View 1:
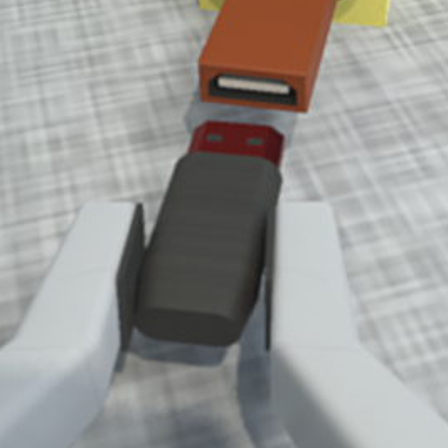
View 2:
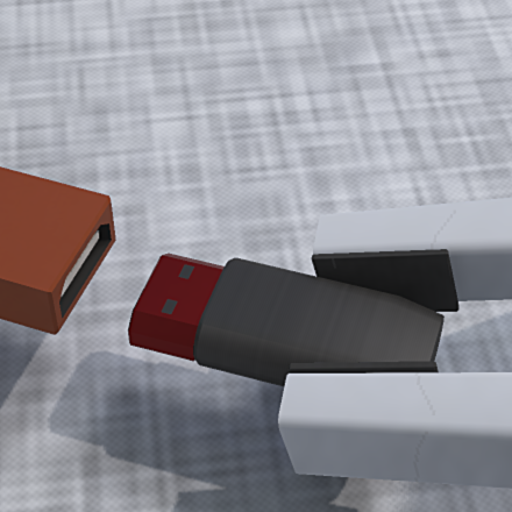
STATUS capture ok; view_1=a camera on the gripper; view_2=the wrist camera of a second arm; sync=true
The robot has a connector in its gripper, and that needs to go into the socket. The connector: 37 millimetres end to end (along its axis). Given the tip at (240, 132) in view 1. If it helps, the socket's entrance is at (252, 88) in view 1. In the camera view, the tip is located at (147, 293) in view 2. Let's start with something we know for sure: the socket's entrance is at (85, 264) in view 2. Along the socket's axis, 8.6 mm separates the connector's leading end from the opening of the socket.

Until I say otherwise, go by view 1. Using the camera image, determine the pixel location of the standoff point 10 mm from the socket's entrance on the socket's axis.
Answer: (238, 128)
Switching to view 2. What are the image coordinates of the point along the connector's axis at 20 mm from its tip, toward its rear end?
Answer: (296, 329)
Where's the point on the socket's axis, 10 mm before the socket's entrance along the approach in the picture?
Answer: (156, 284)
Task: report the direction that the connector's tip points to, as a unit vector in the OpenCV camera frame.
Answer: [-0.95, -0.22, 0.20]
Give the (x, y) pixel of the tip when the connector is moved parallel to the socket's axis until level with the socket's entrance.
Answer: (86, 275)
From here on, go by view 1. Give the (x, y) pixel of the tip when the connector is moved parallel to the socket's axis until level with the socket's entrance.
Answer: (251, 98)
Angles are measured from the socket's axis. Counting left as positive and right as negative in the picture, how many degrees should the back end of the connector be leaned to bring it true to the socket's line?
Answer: 3°
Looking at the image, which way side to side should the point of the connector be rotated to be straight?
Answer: Right
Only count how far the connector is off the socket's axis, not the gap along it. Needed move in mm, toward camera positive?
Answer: 2.0 mm
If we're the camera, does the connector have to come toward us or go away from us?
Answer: toward us
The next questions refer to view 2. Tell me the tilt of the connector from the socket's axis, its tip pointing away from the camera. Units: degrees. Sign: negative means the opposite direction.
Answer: -2
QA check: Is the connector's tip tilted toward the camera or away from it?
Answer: The tip is tilted 2° toward the camera.
